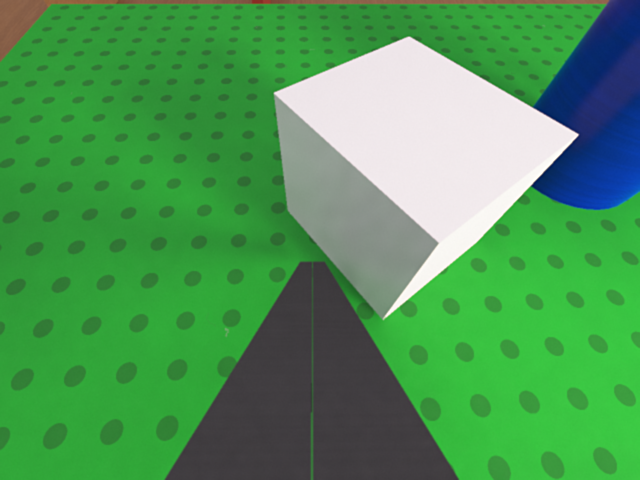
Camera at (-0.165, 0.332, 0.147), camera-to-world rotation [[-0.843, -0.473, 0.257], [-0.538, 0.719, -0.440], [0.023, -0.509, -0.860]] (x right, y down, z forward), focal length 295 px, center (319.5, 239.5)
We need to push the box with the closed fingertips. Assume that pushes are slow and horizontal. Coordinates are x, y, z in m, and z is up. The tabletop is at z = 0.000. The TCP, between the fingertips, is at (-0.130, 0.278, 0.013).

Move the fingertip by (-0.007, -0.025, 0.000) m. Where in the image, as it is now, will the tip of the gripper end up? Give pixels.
(349, 237)

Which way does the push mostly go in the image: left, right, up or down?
right

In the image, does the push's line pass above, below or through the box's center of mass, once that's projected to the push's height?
Through it

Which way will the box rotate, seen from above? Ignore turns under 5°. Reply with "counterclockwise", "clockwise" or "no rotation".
no rotation

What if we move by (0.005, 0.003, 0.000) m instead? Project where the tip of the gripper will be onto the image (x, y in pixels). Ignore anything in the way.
(300, 265)
